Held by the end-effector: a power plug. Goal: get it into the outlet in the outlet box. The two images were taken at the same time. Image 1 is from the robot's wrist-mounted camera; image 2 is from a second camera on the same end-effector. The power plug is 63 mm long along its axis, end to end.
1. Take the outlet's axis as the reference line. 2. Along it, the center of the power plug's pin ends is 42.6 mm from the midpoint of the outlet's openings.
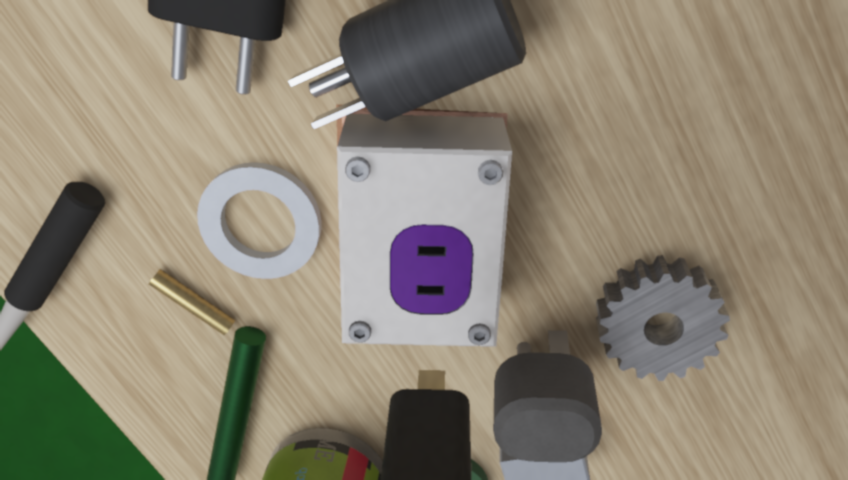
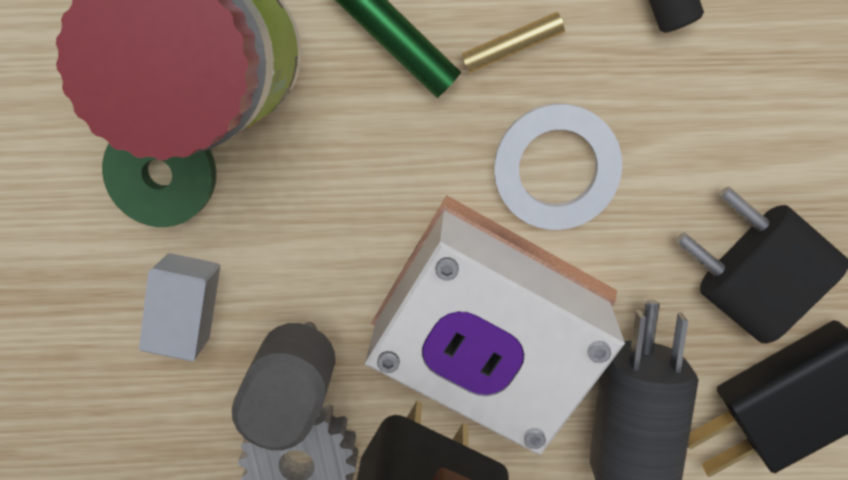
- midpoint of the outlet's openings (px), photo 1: [431, 271]
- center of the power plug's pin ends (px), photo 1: [431, 393]
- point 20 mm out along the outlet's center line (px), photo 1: [431, 308]
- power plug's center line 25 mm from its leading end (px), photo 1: [428, 465]
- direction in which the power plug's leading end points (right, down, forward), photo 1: [0.04, -0.45, 0.89]
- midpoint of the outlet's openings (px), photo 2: [472, 354]
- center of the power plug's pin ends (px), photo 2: [436, 421]
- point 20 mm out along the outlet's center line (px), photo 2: [472, 390]
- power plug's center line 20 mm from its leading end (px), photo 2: [434, 471]
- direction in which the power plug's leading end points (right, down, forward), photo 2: [0.04, -0.33, 0.94]
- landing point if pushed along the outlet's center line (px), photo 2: [443, 339]
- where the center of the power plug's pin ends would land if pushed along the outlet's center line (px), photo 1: [430, 300]

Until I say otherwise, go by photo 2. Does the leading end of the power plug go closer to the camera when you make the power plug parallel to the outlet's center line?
yes

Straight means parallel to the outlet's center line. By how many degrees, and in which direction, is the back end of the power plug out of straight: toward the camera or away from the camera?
1.6°, toward the camera

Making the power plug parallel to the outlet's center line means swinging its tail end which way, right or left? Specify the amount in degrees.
left, 1.4 degrees

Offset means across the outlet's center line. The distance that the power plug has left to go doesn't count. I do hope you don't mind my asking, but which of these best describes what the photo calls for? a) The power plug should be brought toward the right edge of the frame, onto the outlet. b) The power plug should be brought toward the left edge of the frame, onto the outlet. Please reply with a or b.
a

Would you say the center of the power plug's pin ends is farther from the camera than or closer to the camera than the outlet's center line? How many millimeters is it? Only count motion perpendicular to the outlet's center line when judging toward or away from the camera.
closer, 4 mm

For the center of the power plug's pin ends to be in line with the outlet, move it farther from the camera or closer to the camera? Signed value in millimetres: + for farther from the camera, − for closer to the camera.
4

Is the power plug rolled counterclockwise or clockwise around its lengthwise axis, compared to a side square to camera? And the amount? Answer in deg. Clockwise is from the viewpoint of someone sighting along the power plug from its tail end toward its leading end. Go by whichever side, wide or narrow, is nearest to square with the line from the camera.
clockwise, 26.0 degrees
